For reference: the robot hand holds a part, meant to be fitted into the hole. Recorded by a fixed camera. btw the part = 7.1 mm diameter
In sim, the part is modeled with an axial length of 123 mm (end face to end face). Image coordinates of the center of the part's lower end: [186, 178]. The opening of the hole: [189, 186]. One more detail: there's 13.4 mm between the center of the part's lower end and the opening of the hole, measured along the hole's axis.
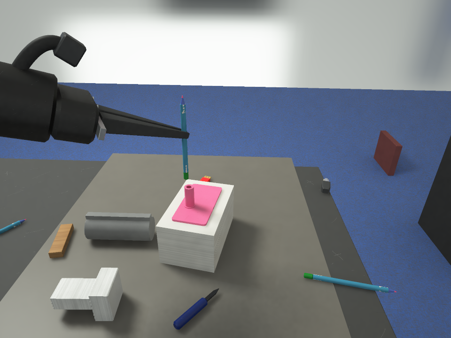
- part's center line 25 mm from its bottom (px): [185, 163]
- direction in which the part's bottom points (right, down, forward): [-0.02, 0.87, 0.49]
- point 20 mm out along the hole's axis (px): [188, 175]
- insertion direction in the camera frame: [-0.01, 0.88, 0.48]
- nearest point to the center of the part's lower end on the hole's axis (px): [188, 178]
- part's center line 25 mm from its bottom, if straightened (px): [185, 163]
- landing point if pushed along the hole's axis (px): [186, 186]

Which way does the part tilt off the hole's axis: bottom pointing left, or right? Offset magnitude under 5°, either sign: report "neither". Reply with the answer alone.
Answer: neither
